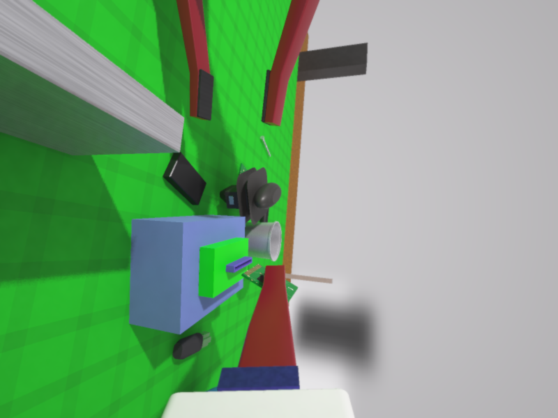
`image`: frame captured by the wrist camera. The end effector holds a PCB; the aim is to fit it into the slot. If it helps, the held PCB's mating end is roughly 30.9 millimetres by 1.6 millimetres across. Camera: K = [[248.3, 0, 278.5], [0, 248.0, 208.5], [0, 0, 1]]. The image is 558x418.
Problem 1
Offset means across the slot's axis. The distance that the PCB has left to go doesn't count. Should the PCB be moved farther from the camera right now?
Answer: Yes

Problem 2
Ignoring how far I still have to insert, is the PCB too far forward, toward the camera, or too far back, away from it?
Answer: It's too far forward.

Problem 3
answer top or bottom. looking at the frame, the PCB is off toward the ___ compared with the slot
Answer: bottom

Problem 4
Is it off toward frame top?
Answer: No

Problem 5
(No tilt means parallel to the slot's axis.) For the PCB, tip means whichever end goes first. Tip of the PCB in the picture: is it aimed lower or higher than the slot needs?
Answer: higher

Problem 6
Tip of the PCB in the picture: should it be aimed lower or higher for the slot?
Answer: lower

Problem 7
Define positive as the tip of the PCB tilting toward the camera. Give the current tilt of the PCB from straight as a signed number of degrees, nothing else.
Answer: 6.8
